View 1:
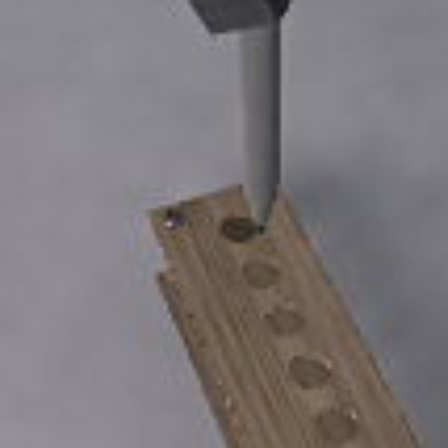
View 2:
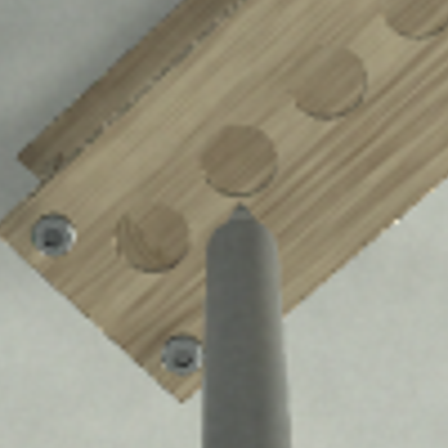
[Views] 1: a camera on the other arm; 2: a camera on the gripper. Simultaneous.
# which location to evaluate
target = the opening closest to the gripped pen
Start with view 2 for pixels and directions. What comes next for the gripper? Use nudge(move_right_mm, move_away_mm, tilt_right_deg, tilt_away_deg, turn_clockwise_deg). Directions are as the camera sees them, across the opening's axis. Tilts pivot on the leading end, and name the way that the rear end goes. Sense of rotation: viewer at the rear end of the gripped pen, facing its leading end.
nudge(-0.1, 0.4, 0, 0, 0)

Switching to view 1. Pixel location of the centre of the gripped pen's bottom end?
[261, 231]

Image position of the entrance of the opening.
[260, 272]

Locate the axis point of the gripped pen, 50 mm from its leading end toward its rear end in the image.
[260, 62]

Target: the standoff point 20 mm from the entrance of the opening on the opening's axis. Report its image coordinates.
[260, 217]

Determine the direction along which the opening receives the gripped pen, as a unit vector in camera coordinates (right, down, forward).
[0.01, 0.60, 0.80]

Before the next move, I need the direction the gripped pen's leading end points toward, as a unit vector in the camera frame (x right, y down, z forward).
[0.01, 0.60, 0.80]

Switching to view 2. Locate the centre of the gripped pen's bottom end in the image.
[241, 206]

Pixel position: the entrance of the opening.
[238, 161]

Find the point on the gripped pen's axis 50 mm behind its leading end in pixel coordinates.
[246, 429]

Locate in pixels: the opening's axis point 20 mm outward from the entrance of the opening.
[240, 225]

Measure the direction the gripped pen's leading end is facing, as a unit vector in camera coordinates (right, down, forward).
[-0.01, -0.34, 0.94]

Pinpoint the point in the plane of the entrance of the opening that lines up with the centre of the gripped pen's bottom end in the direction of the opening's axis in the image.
[239, 158]

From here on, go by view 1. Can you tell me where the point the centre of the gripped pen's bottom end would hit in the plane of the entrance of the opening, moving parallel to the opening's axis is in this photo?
[262, 273]

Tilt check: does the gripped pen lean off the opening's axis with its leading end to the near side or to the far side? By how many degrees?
0°

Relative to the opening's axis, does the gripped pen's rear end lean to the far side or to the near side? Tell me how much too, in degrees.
0°
